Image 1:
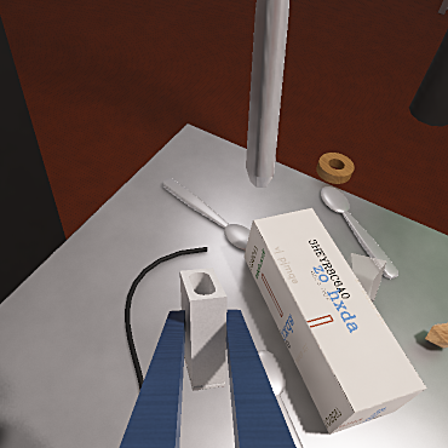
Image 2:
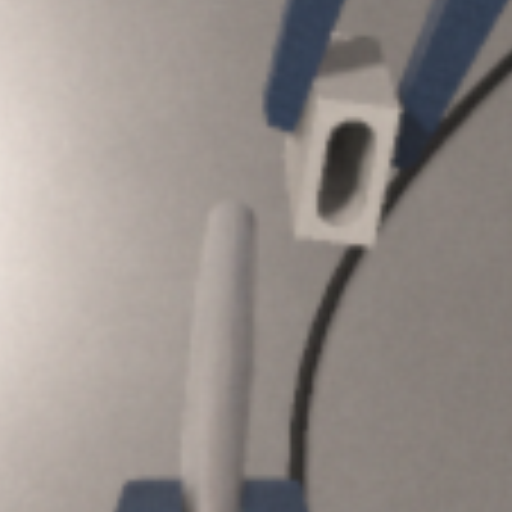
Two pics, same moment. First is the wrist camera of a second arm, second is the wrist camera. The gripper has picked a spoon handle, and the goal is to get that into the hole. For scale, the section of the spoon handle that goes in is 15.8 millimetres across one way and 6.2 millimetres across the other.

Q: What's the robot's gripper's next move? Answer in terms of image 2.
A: Twist the spoon handle 2.4° anticlockwise, as seen from its rear end. Shift the spoon handle 18.0 mm to the right and 4.9 mm away from the viewer. Then push it straight in.
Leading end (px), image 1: (258, 183)
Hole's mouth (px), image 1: (202, 283)
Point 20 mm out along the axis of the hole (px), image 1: (201, 228)
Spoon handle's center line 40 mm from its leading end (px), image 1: (269, 38)
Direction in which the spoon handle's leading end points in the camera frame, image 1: [-0.02, 0.88, 0.47]
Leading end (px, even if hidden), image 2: (225, 245)
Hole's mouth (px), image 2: (346, 174)
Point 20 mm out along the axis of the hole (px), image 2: (357, 223)
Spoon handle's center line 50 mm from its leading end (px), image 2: (216, 427)
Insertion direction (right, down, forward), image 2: [-0.02, -0.50, 0.87]
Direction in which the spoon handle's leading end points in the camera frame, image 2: [0.01, -0.50, 0.87]
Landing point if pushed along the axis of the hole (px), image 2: (223, 159)
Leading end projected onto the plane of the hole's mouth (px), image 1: (253, 277)
